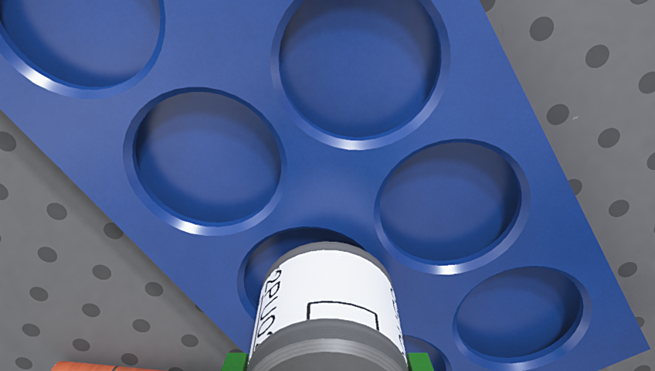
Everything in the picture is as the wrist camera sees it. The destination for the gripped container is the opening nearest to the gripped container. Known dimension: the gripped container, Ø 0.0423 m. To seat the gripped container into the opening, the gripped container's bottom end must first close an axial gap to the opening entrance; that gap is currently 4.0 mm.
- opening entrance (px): (308,287)
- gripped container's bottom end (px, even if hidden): (327,292)
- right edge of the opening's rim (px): (374,289)
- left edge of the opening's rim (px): (242,286)
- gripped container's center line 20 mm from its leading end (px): (327,337)
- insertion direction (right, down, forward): [0.00, -0.46, 0.89]
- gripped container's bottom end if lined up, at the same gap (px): (308,295)
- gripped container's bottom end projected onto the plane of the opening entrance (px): (327,284)
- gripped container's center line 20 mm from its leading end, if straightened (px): (327,337)

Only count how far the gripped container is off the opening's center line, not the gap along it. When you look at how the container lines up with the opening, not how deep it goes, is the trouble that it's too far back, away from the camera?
No

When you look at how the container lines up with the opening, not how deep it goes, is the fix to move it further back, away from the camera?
Yes

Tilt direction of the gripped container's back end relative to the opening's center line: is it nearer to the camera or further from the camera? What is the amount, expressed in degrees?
0 degrees

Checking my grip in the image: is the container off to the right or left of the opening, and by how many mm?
Right, 6.2 mm

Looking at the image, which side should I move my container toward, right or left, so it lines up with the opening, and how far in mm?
Left, 6.2 mm
